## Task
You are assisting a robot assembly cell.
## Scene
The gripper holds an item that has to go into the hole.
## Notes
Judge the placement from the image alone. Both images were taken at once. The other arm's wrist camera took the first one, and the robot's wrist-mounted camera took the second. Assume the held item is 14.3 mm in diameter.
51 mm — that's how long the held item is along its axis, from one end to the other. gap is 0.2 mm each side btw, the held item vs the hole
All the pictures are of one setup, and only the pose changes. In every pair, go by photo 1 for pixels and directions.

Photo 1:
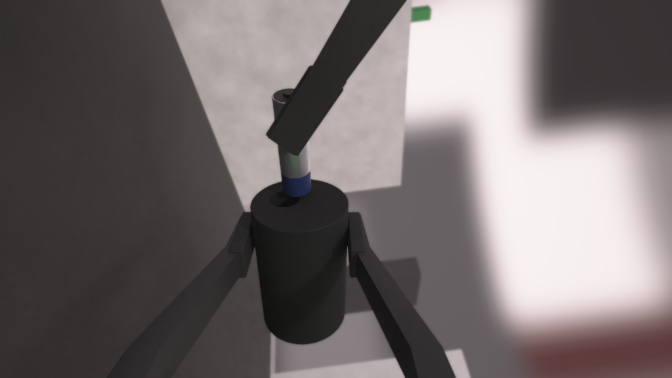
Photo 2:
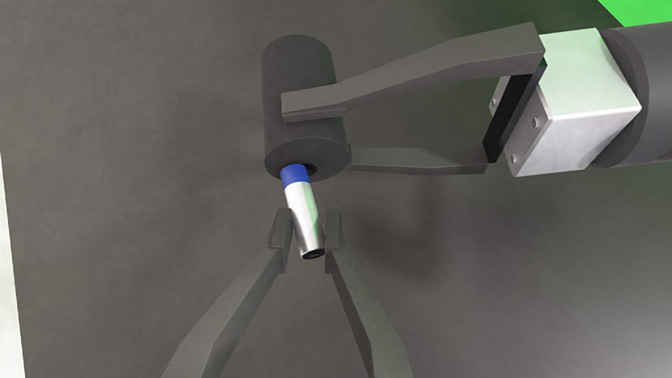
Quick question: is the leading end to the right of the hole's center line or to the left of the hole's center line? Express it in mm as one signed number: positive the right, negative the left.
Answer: 6.5
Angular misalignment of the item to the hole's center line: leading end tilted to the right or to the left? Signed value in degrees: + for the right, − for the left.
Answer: 2

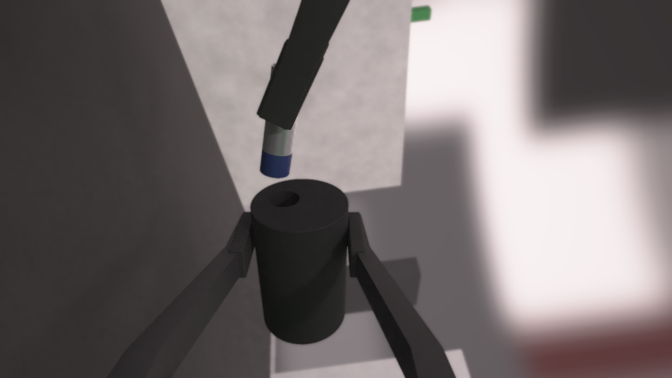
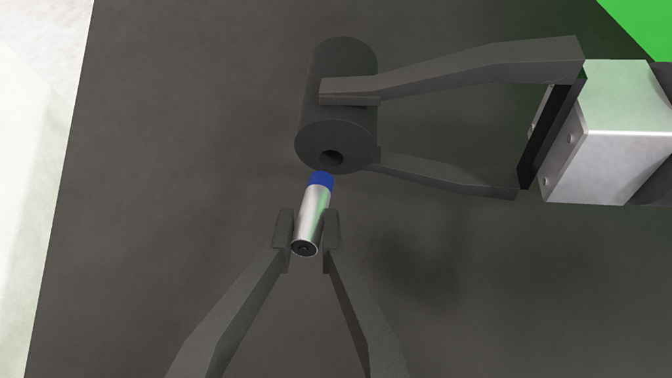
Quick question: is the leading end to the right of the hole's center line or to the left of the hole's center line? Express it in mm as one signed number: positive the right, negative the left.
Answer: -3.8
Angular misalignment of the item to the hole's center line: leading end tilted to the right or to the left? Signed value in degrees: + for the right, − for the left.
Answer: -11

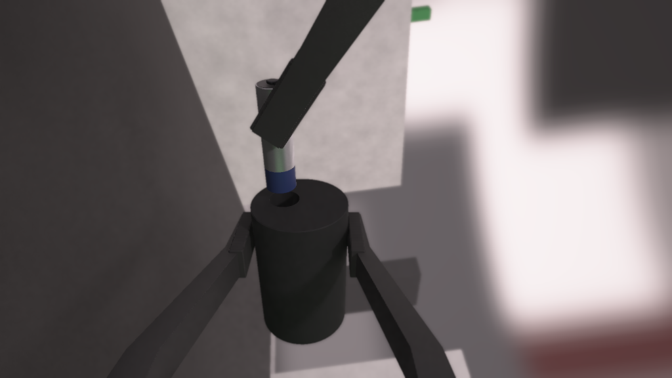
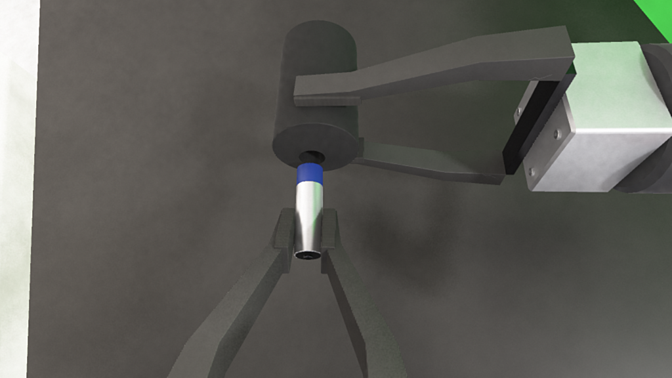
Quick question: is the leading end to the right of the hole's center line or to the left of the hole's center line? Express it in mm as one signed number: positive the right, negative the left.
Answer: -1.0
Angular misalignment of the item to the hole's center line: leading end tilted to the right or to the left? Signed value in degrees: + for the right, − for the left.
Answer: 1

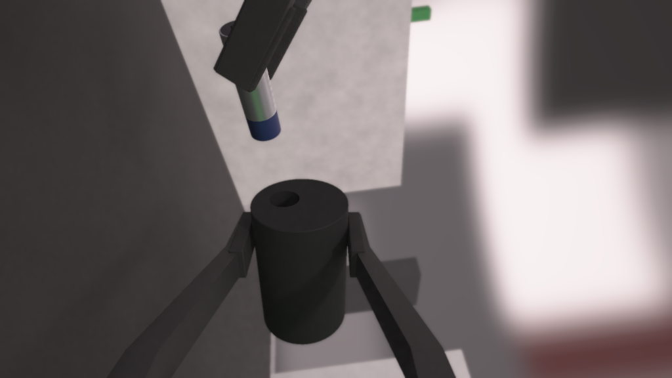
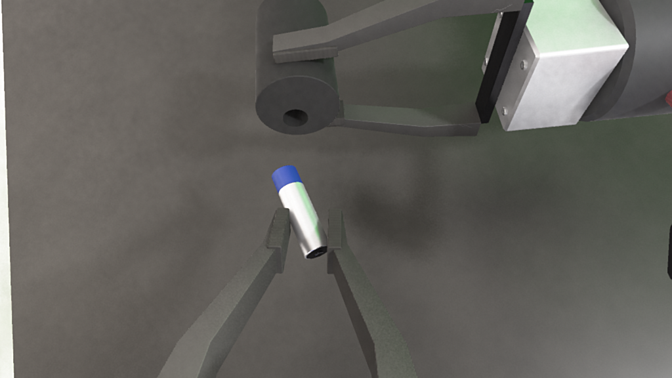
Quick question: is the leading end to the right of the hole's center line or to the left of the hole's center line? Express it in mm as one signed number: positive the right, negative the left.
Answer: -6.2
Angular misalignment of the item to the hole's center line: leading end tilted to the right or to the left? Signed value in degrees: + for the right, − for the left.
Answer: 8

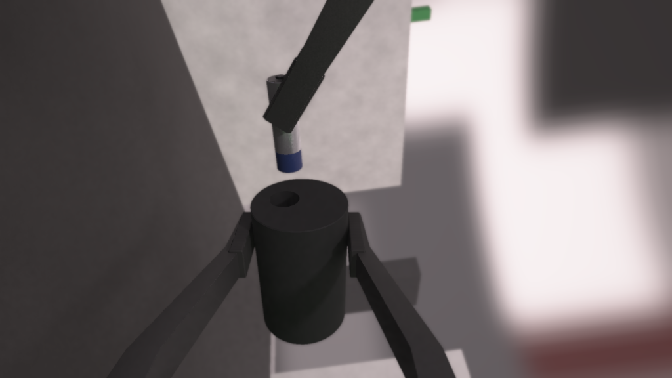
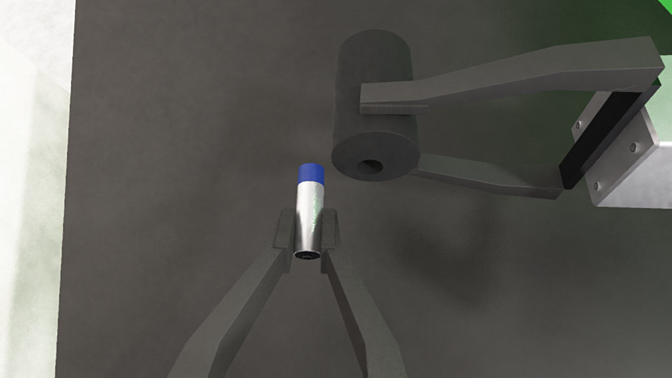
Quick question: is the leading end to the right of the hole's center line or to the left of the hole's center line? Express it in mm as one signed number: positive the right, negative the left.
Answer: 3.8
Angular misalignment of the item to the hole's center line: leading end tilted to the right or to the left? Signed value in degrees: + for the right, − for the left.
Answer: 2

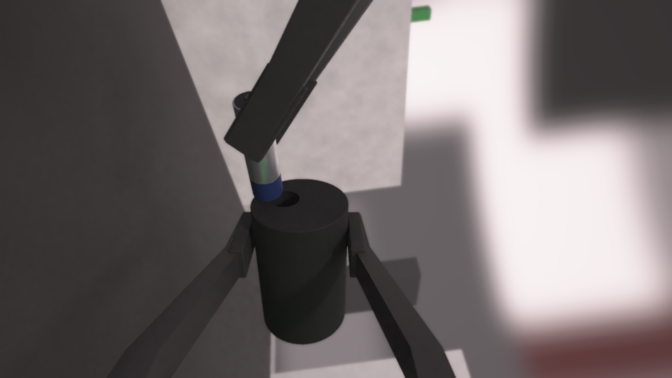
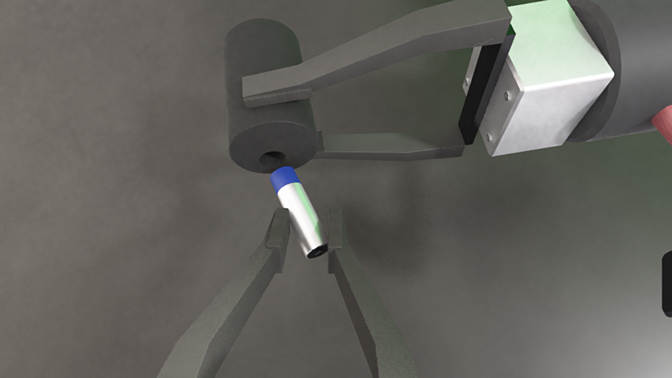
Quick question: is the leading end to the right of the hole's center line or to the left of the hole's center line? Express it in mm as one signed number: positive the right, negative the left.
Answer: -7.5
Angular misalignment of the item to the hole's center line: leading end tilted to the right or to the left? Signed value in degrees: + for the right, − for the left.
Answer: 3
